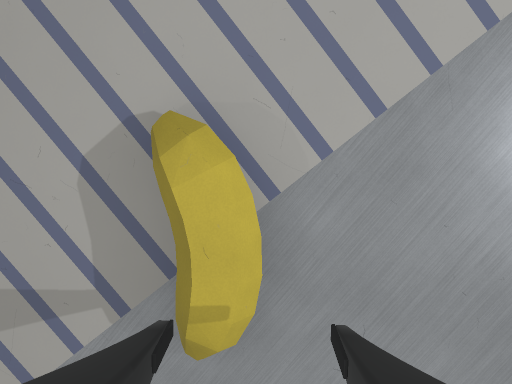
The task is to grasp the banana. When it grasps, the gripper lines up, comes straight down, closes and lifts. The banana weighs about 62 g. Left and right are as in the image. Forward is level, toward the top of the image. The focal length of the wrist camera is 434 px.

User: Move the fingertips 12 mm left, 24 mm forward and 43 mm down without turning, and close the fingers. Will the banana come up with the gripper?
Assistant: Yes
